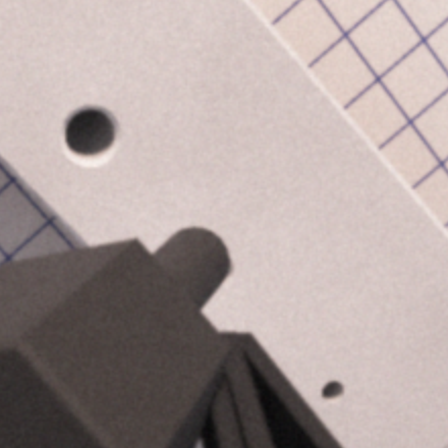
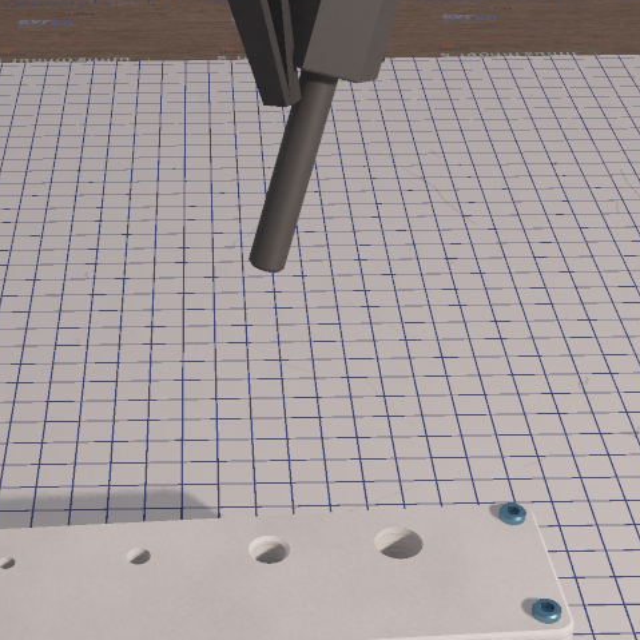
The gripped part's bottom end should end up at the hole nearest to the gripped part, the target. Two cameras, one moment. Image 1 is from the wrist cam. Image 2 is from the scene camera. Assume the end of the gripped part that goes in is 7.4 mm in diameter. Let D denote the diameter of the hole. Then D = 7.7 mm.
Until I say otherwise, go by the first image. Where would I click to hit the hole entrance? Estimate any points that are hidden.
(90, 136)
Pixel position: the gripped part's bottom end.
(196, 259)
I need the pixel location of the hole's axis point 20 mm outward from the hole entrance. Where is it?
(105, 162)
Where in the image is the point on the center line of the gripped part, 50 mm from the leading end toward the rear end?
(69, 397)
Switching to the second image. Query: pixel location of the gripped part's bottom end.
(265, 267)
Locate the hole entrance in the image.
(269, 549)
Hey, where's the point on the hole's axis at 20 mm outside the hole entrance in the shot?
(270, 478)
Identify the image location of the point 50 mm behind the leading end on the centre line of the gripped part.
(334, 24)
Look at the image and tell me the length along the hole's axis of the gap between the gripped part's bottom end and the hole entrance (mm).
75.4 mm
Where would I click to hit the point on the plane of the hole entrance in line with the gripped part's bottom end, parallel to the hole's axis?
(263, 558)
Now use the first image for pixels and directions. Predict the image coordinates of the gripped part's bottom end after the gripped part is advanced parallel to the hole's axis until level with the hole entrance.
(112, 130)
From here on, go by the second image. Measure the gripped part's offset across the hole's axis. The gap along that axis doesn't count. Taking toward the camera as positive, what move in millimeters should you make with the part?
-3.0 mm
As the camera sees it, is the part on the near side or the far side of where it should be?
the near side
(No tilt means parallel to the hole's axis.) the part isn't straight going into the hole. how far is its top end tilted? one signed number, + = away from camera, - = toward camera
+15°
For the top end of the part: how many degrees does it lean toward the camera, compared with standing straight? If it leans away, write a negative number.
-15°
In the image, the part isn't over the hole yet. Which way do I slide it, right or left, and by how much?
Right, 1.4 mm
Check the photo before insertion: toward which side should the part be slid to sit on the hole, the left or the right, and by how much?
The right, 1.4 mm
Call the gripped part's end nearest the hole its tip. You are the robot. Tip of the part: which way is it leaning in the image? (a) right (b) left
b
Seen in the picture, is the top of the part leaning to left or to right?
right
